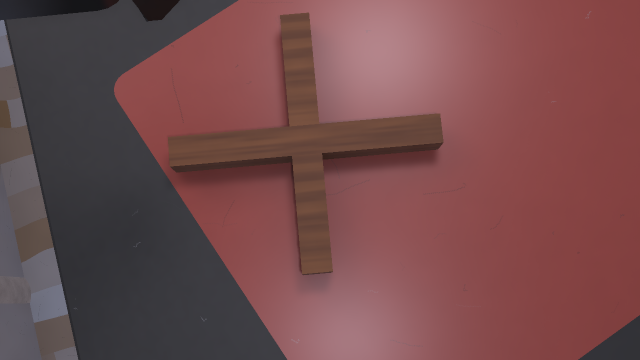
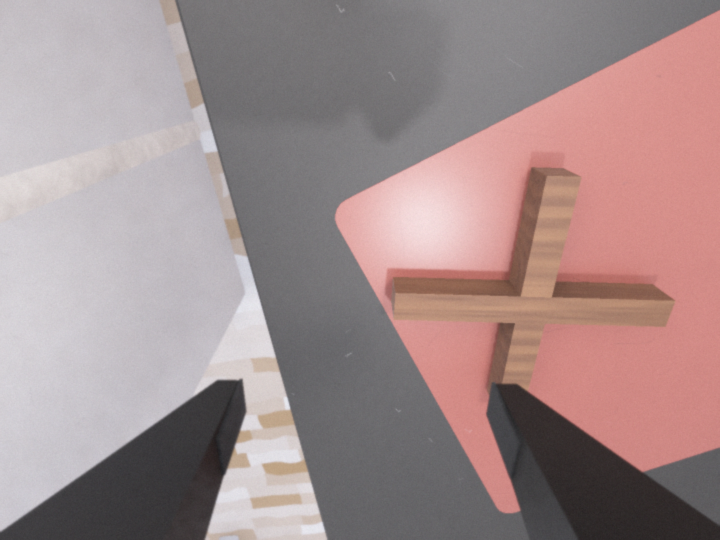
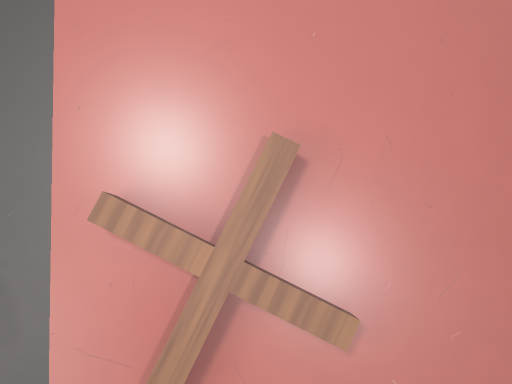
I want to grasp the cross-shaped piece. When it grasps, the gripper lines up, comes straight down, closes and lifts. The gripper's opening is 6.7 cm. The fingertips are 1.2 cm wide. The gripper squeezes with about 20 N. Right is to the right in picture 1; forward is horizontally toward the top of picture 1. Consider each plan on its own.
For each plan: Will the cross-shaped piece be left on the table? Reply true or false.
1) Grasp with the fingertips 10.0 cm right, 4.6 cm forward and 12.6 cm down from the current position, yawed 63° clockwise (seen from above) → true
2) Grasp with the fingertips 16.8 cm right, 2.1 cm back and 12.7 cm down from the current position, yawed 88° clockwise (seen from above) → false
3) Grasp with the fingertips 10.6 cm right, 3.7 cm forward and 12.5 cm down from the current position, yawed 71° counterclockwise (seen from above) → true
